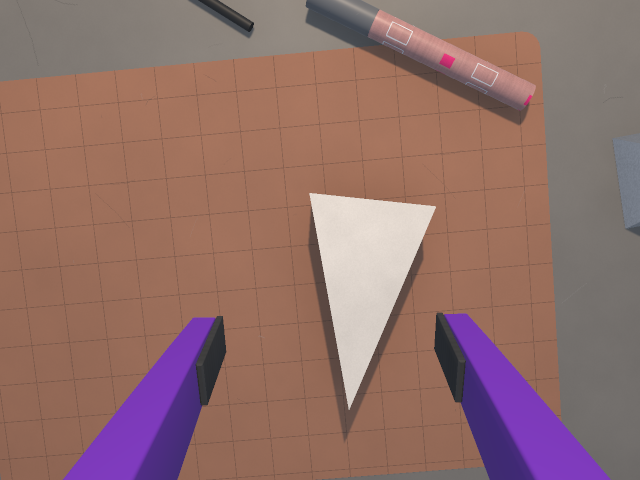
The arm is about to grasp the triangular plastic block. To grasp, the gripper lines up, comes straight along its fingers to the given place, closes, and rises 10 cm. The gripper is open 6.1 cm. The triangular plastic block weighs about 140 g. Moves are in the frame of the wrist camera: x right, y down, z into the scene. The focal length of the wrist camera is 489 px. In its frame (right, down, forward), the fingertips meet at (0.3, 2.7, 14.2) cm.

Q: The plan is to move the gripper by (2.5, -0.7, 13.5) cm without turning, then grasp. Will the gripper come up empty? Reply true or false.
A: false

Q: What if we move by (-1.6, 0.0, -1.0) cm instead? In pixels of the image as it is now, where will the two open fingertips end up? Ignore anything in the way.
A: (158, 341) and (384, 337)

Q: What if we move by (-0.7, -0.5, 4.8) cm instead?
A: (230, 297) and (387, 295)

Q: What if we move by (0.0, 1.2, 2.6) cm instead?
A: (239, 353) and (417, 350)

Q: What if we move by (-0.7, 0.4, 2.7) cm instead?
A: (219, 329) and (395, 327)

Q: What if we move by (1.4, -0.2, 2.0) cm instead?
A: (278, 317) and (462, 314)

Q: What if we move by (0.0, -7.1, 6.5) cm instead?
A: (254, 136) and (398, 133)

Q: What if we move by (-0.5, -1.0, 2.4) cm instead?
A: (223, 290) and (403, 287)

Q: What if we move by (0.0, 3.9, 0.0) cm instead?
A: (224, 467) and (434, 465)
